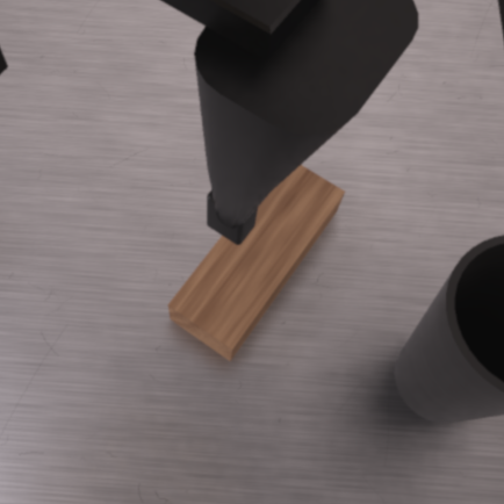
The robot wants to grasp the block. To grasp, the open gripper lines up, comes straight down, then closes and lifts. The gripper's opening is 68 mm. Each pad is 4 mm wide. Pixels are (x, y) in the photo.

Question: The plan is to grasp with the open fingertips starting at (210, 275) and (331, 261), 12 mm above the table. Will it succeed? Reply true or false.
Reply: false
